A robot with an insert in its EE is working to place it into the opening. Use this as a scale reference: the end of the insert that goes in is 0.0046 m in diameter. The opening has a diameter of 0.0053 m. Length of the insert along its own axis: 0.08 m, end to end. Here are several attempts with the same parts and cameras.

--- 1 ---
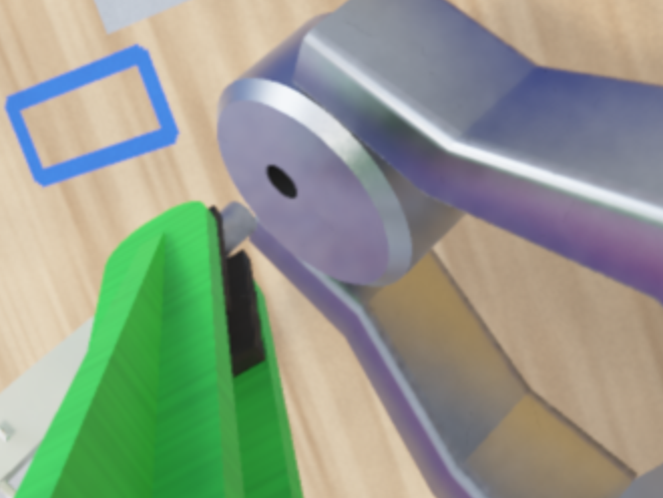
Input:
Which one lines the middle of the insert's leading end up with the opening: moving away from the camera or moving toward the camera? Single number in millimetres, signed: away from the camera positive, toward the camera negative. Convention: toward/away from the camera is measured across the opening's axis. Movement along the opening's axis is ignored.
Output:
0
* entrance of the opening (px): [281, 181]

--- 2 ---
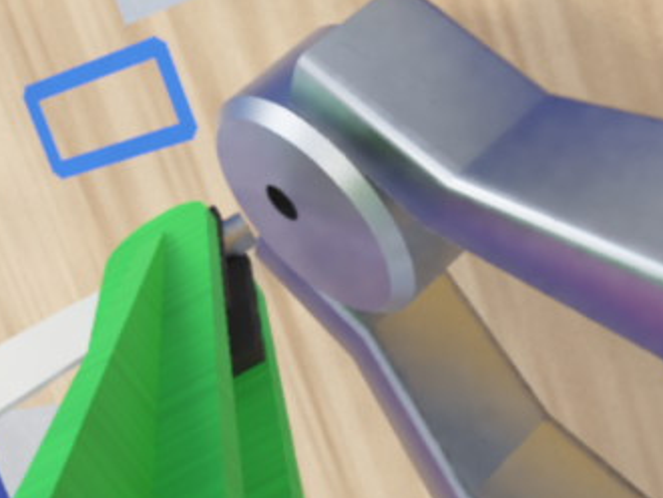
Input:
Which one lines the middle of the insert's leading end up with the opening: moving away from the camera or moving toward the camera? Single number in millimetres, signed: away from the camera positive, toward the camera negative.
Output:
-1
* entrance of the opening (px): [281, 202]

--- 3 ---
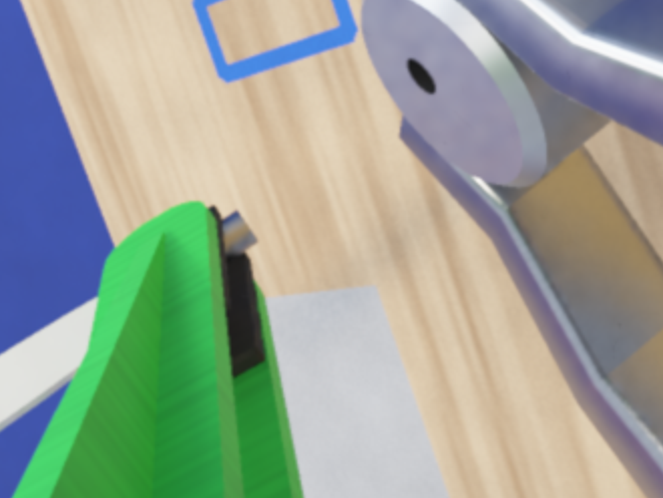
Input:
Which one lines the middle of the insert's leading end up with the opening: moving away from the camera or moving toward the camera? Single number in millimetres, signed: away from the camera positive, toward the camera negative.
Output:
1
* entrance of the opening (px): [421, 76]

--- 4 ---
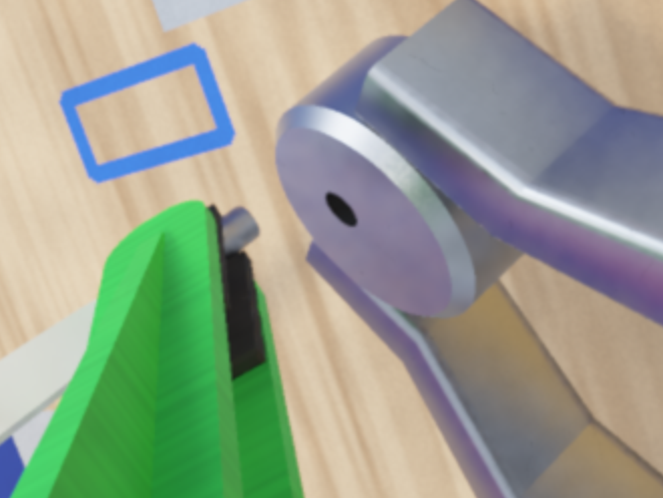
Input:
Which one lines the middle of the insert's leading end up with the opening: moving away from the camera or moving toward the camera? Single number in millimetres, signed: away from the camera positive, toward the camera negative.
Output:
-3
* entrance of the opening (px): [341, 209]

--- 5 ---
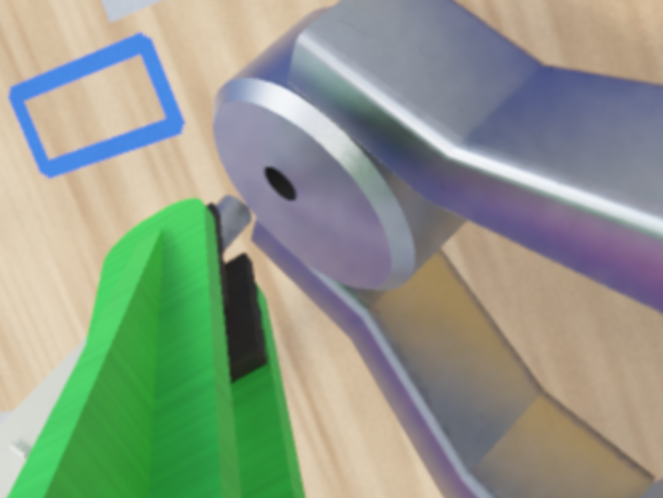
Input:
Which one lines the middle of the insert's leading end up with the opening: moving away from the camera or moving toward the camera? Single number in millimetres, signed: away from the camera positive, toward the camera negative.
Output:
-4
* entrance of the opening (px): [280, 183]

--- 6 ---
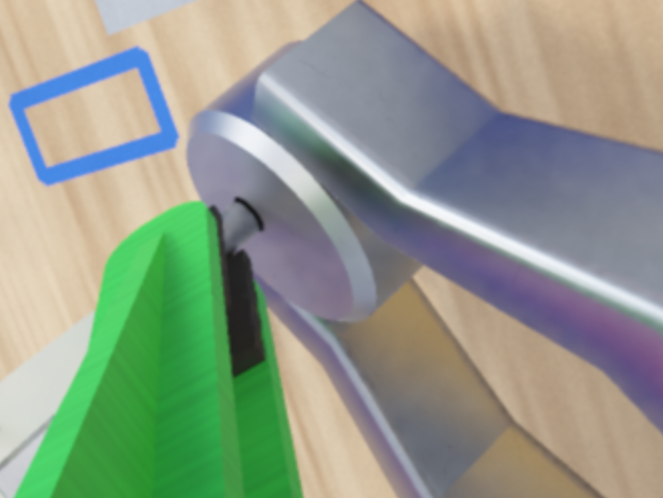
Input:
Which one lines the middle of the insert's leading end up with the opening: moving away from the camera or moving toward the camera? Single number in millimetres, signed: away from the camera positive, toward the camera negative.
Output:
0
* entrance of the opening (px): [249, 214]

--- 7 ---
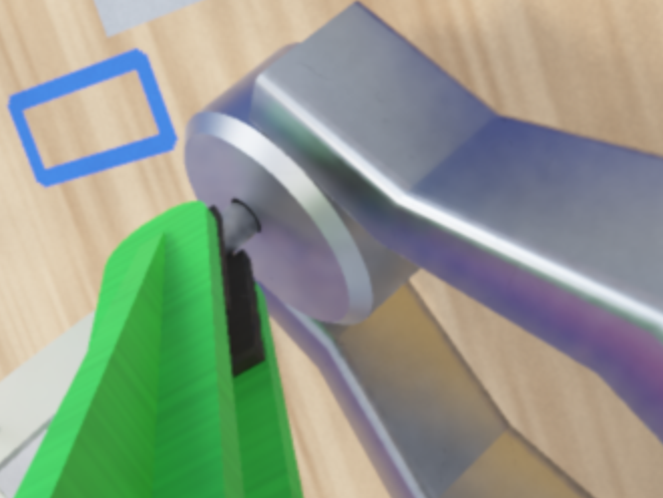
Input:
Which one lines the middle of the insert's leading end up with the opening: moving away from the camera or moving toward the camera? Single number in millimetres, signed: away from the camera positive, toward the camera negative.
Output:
0
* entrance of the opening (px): [246, 215]

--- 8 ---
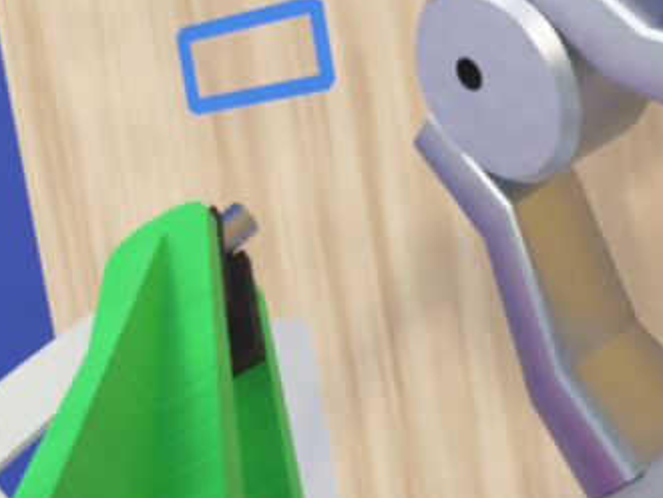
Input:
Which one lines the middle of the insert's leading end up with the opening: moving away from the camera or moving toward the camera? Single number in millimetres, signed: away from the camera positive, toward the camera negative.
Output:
9
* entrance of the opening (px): [468, 74]
